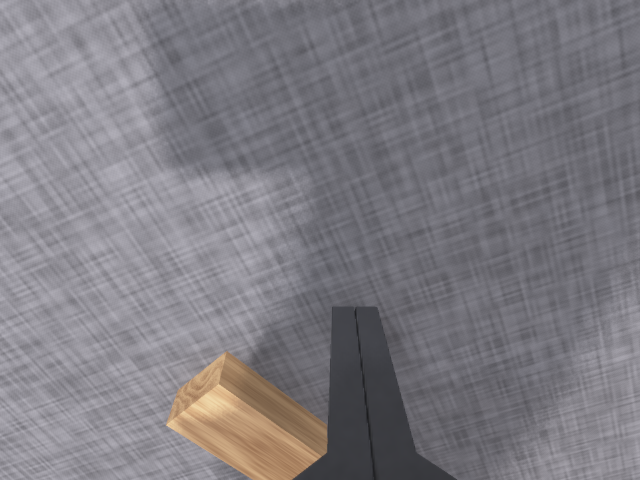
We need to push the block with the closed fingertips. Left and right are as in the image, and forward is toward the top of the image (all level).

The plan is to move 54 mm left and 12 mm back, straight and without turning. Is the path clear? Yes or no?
No

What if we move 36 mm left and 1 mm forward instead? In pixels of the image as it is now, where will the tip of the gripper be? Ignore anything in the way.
[211, 339]
